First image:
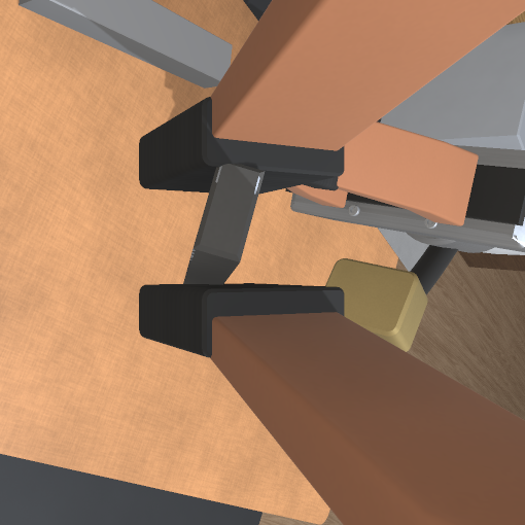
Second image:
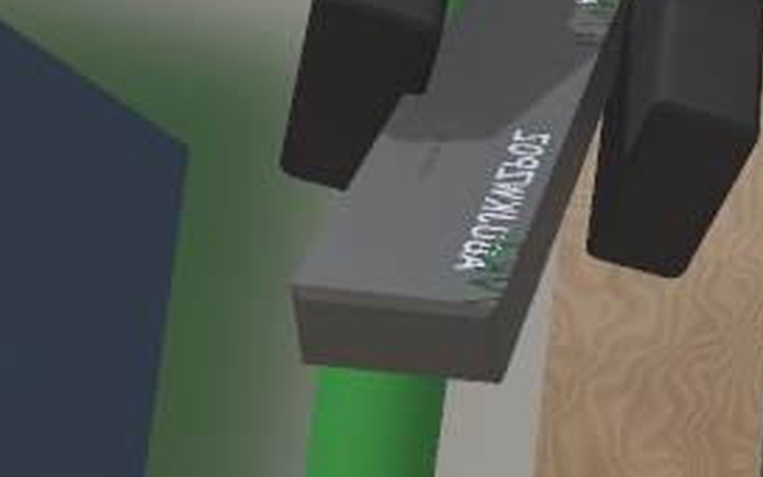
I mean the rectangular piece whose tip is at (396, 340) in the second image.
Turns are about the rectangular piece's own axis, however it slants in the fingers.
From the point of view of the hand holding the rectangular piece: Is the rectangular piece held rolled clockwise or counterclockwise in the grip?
Clockwise

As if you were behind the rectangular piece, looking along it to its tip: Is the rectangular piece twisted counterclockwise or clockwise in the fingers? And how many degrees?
Clockwise, 16°

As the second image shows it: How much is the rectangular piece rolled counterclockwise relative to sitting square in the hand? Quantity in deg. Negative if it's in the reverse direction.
16

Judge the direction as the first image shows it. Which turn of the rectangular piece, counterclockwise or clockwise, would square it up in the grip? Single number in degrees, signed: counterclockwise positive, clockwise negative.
16
